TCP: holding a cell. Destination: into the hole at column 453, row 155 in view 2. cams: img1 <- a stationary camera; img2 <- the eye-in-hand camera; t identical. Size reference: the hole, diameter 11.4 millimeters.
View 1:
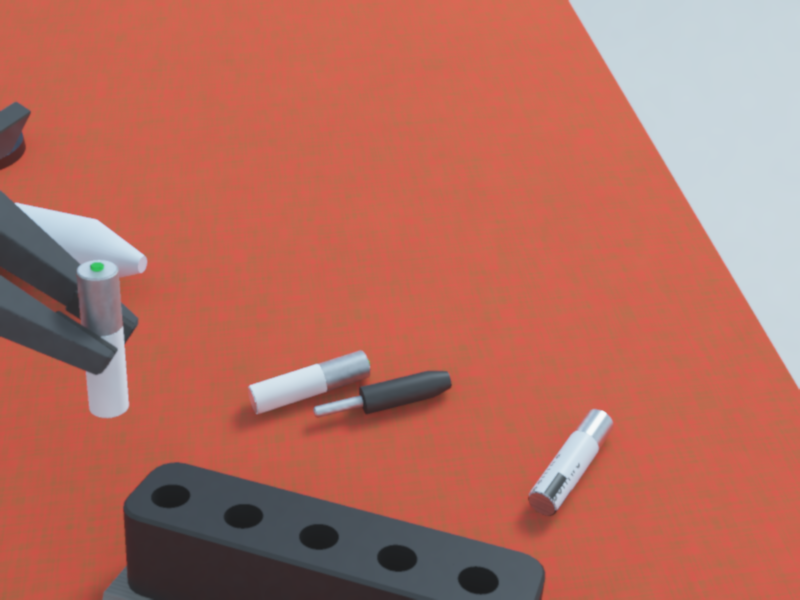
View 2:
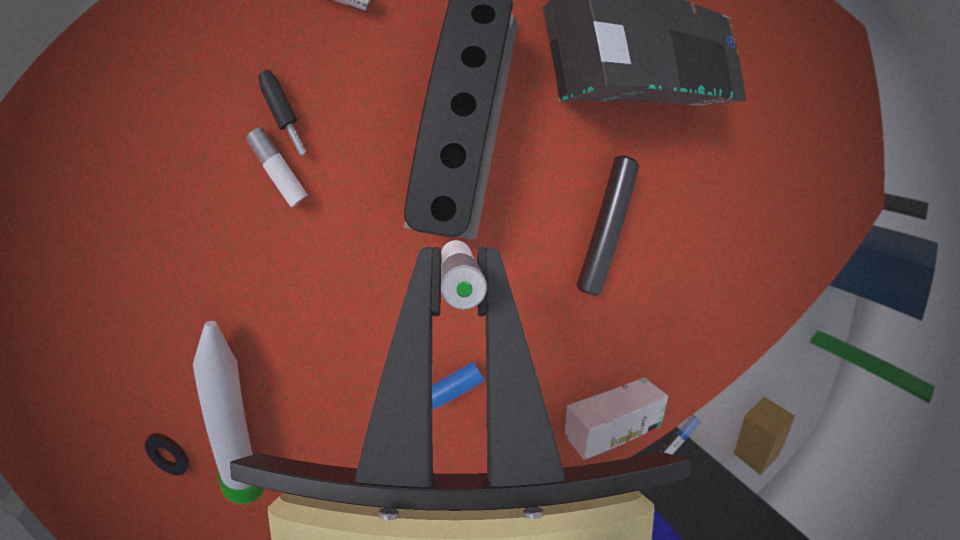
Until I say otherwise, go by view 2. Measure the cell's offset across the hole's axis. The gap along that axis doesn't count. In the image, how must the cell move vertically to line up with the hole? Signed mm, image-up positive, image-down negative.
+38 mm

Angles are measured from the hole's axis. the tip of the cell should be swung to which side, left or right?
right

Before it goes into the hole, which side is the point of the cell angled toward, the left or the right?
It's angled toward the left.

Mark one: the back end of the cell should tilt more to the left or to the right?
left

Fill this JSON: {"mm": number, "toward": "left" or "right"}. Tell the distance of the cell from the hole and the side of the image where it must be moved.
{"mm": 1, "toward": "left"}

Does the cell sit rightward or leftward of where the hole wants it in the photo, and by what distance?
Rightward, 1 mm
